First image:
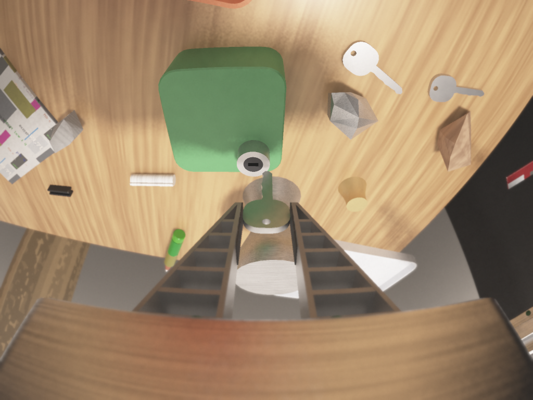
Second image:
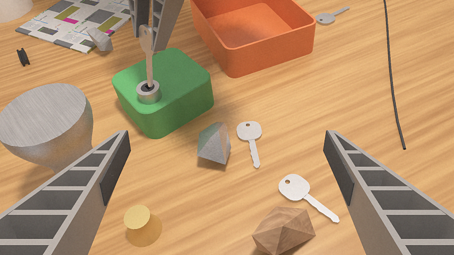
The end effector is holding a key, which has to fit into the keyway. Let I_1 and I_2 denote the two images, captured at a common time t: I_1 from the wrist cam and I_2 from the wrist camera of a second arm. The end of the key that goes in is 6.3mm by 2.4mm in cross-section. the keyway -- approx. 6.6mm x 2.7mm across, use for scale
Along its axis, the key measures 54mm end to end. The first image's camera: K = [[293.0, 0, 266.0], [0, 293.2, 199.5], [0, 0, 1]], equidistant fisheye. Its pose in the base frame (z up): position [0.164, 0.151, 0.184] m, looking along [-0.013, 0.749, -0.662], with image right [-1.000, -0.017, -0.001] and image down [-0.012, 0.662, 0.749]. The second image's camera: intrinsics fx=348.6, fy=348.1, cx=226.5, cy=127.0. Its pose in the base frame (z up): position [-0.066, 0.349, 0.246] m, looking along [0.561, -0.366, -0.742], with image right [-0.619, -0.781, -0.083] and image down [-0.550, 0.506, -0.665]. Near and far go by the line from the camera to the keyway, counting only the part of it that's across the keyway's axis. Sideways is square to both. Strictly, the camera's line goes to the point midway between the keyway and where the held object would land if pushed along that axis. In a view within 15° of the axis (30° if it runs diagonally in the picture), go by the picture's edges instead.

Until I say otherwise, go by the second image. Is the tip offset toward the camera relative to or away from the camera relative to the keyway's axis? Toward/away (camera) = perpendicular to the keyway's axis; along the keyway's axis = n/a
toward
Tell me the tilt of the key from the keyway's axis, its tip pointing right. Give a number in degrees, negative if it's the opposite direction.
-13
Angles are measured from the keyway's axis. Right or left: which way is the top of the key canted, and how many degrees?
Right, 13 degrees
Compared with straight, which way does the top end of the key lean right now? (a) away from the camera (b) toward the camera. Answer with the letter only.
a
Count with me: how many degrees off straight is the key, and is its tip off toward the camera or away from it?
5 degrees, toward the camera.
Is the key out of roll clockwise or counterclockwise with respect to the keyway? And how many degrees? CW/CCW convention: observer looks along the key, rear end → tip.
Hard to tell from this view: somewhere between 11° clockwise and 19° counterclockwise. A closer look or another angle would help.
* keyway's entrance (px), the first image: (253, 164)
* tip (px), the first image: (266, 172)
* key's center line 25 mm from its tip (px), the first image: (266, 195)
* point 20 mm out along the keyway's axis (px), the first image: (252, 187)
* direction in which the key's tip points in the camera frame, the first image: [0.01, -0.57, 0.82]
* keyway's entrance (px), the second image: (147, 87)
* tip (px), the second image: (150, 86)
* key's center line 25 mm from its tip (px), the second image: (148, 60)
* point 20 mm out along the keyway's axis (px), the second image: (141, 69)
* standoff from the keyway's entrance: 6.7 mm
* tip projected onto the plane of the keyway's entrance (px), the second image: (152, 92)
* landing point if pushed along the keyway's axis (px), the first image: (266, 165)
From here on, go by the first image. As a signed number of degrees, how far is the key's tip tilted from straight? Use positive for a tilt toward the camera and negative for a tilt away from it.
-14°
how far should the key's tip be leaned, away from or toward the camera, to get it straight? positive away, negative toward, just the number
-14°
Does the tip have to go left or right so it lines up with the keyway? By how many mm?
8.5 mm left
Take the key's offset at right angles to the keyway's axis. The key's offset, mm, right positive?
8.5 mm
